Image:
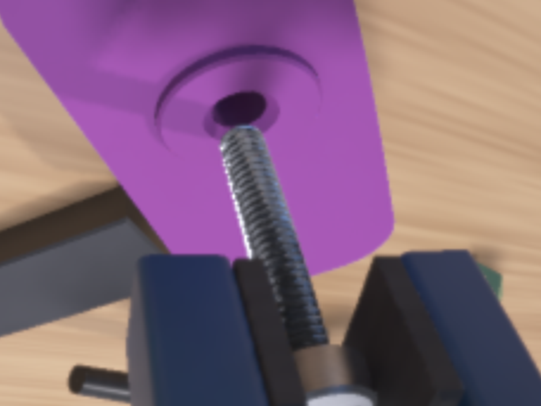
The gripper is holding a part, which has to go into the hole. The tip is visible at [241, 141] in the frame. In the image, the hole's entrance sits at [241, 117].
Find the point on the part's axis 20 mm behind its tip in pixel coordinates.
[285, 287]
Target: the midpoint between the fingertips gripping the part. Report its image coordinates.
[303, 304]
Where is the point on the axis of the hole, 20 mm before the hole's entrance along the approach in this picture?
[284, 282]
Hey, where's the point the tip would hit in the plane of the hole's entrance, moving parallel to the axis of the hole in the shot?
[237, 127]
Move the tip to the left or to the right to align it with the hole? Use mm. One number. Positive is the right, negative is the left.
0.7
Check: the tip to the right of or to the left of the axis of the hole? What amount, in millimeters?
Left, 0.7 mm
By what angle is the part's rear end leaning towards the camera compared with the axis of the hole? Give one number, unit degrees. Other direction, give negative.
11
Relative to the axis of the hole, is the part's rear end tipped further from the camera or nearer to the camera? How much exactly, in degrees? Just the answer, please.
Nearer, 11°
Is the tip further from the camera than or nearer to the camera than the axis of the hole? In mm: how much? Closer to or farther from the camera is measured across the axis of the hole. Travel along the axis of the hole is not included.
Further, 1.5 mm
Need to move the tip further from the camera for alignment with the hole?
No
